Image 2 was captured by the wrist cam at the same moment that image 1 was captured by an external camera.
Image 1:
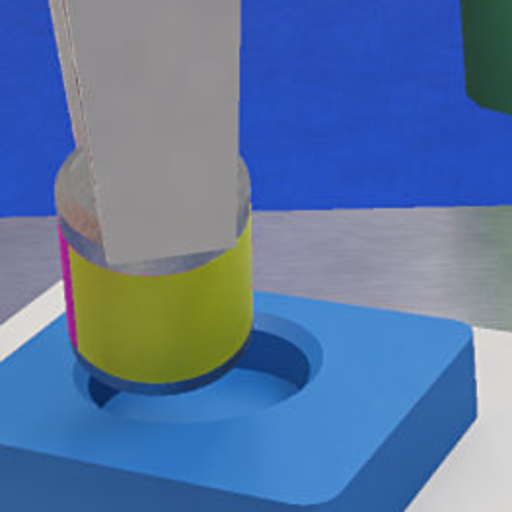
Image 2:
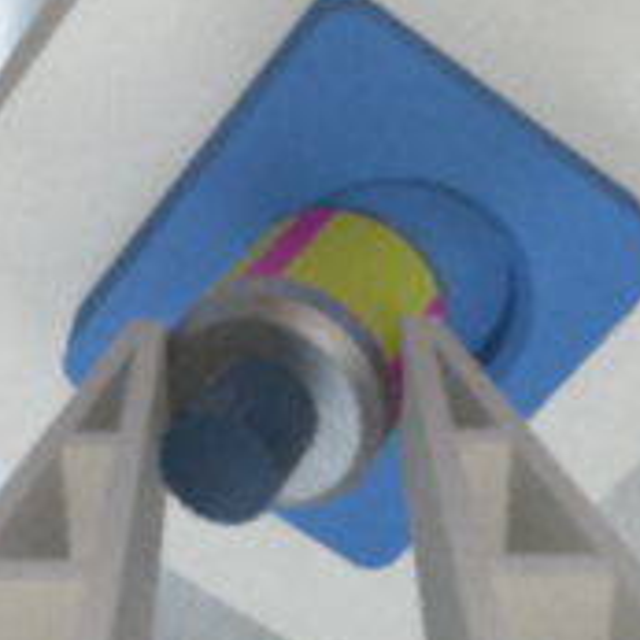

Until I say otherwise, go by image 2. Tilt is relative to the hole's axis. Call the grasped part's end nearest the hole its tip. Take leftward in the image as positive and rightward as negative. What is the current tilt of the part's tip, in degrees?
-20.4°

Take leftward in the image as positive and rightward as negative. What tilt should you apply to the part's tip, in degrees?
20.4°

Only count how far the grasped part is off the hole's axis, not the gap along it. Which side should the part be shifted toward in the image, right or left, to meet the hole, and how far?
Right, 5.0 mm

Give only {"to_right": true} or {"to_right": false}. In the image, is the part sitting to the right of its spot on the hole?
{"to_right": false}

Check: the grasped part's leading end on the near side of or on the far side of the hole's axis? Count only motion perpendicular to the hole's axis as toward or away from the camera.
Near side

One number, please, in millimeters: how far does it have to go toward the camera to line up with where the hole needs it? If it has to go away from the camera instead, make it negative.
-6.1 mm

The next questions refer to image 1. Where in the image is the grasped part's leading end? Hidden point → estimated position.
(161, 336)

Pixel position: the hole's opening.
(197, 362)

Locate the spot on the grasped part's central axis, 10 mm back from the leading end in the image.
(157, 284)

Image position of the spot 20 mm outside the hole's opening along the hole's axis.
(184, 231)

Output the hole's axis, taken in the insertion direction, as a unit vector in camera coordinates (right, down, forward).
[0.10, 0.96, 0.26]

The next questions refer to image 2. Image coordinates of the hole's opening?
(393, 309)

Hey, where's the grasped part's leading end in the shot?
(350, 296)

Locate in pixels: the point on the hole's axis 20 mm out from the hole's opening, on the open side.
(406, 385)

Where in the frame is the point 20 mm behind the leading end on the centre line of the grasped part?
(293, 369)

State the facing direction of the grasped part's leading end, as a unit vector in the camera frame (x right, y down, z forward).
[0.36, -0.39, 0.85]

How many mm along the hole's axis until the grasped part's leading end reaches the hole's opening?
7.5 mm

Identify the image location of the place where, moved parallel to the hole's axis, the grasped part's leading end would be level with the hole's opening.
(347, 271)

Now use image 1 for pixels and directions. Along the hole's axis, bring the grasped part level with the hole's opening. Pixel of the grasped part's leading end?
(166, 385)

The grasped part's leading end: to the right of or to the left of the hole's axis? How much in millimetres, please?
Left, 4.7 mm

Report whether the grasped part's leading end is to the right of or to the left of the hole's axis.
Left
